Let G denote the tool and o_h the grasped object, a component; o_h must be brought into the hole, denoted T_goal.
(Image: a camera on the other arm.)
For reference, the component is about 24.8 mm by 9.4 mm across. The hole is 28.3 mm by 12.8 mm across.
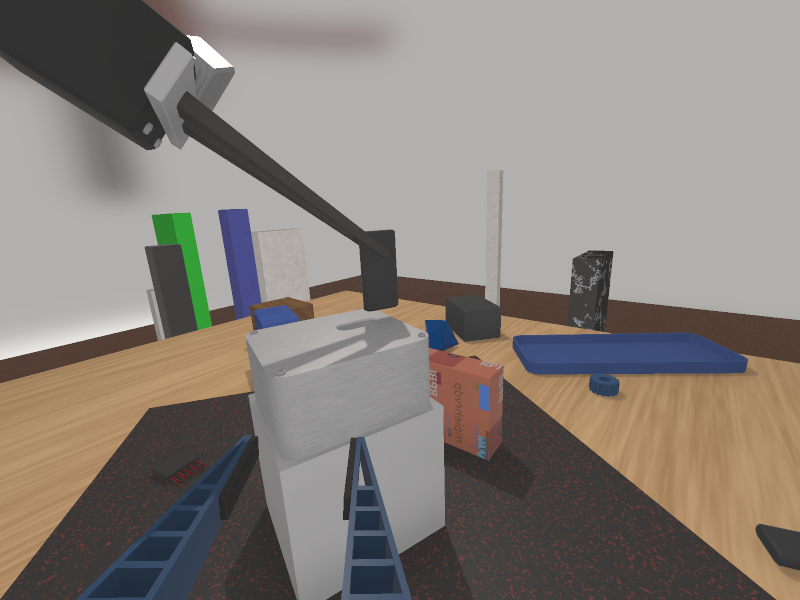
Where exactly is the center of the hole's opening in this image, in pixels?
[358, 323]

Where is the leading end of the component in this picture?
[381, 308]

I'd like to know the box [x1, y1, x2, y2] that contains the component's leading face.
[365, 304, 396, 311]

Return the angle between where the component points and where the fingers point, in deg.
52.5 degrees

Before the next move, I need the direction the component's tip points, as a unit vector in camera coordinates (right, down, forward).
[0.05, 0.97, 0.25]

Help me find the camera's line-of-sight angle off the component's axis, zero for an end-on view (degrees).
74.3 degrees

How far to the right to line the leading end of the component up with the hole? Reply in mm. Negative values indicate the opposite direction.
-15.9

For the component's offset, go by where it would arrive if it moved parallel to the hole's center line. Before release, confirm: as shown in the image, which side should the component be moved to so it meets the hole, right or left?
Left

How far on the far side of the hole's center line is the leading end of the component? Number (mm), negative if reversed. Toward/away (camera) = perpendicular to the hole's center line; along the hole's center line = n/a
9.4

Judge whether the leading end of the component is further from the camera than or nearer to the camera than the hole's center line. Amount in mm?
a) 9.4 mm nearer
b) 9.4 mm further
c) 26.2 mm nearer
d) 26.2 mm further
b

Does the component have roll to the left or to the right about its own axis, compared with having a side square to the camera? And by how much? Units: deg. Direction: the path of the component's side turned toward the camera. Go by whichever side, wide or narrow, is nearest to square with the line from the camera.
right, 24.1 degrees
